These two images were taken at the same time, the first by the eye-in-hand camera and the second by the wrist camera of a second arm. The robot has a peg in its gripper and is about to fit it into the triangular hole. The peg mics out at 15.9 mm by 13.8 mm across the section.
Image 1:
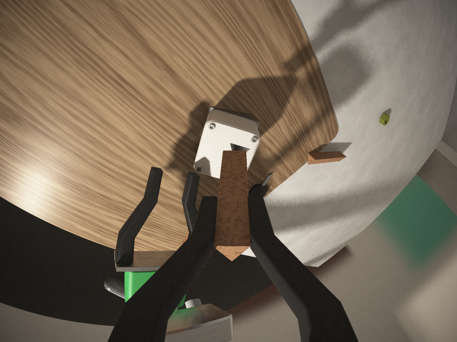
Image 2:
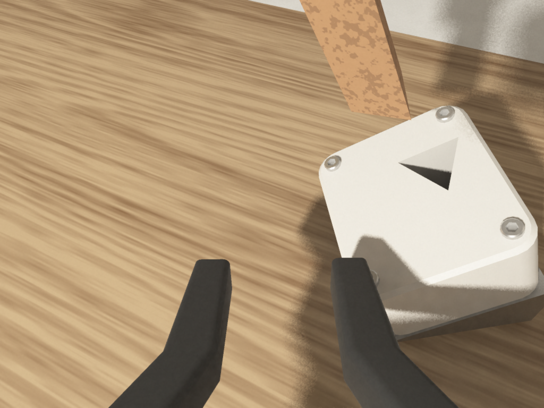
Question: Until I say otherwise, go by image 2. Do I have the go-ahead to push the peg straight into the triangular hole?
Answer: No. Swing the peg's back end 4° to the far side, pivoting on its tip. Turn it 19° clockwise, as seen from its back end. Shift the peg 0.006 m right and 0.006 m to the near side. Then push it straight in.

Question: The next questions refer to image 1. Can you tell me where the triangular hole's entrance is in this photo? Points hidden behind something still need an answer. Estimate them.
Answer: [238, 151]

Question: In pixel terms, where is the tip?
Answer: [234, 156]

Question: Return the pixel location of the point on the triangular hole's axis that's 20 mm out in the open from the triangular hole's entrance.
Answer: [238, 164]

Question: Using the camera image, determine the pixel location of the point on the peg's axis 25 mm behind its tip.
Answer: [233, 178]

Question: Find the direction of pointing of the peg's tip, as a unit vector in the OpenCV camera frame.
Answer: [0.04, -0.61, 0.79]

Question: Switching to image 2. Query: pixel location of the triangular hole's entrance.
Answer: [434, 162]

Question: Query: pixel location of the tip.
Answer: [387, 100]

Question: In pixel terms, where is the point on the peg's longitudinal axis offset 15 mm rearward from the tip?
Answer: [372, 57]

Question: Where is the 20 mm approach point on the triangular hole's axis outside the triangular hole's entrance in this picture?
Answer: [419, 114]

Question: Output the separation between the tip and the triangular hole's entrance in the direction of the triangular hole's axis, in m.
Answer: 0.022

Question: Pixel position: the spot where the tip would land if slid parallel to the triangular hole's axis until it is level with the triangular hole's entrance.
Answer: [407, 153]

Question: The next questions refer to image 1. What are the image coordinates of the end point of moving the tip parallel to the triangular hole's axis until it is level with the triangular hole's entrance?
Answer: [234, 142]
